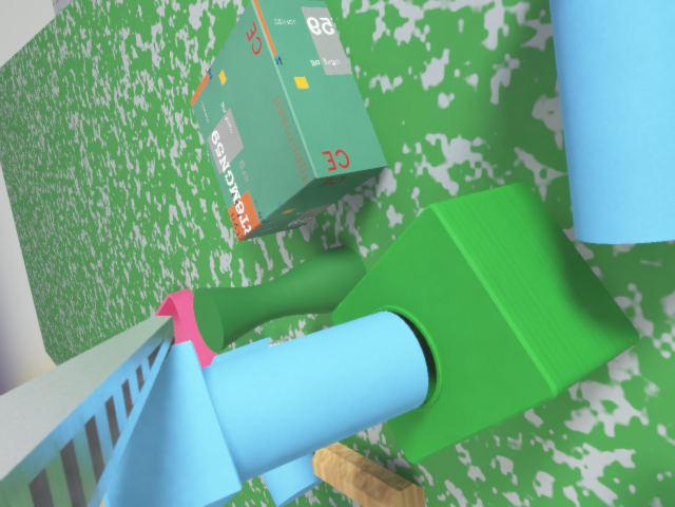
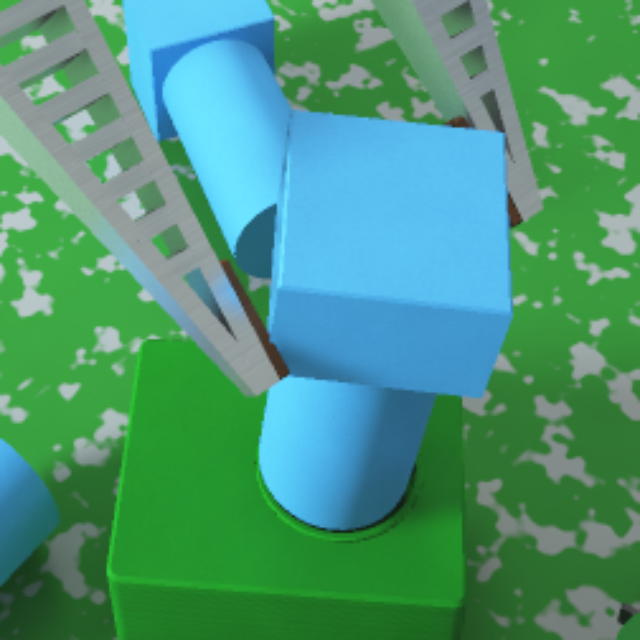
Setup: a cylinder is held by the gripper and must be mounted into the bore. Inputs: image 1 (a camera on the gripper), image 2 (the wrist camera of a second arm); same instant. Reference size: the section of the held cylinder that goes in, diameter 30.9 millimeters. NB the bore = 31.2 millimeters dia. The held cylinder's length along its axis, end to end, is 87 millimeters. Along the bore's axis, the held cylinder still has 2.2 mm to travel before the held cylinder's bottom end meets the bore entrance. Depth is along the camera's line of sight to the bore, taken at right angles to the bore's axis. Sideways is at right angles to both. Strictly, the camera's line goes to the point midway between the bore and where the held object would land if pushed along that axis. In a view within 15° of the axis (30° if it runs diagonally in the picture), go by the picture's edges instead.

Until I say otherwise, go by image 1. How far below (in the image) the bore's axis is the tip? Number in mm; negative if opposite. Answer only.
-0.2

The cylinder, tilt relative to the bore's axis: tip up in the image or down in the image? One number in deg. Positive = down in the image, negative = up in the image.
3.6

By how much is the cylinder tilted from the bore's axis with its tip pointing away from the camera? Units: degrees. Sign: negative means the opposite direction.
-6.6
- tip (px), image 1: (395, 359)
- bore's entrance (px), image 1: (399, 358)
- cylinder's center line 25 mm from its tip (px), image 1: (325, 385)
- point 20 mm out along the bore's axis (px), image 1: (349, 381)
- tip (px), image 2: (334, 457)
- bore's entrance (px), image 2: (339, 463)
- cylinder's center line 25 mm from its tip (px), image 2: (349, 396)
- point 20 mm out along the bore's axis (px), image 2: (340, 408)
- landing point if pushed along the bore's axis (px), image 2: (334, 463)
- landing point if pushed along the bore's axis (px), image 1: (400, 357)
